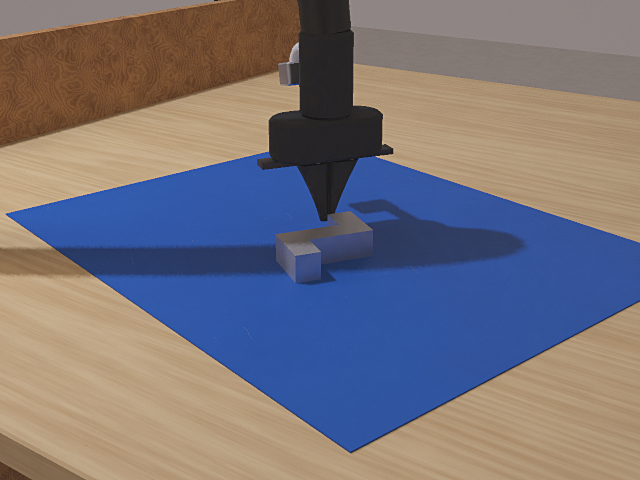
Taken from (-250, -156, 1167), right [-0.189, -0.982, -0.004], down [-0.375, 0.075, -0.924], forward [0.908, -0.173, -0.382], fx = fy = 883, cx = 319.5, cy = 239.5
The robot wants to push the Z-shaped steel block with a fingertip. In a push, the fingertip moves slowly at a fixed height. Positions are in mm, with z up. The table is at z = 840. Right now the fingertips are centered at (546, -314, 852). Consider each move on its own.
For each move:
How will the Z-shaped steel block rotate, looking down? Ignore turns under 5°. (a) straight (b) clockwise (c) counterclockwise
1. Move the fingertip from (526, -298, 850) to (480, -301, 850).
a
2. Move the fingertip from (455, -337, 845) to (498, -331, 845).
c
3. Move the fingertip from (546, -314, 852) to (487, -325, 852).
b
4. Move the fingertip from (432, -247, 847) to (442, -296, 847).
c
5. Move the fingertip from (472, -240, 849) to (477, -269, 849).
a
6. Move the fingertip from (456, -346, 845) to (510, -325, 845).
c
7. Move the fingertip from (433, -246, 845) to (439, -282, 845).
c
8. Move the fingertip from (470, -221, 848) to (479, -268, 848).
a
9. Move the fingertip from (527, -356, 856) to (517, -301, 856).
c
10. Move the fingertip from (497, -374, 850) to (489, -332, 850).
a
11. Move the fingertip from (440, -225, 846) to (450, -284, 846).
c
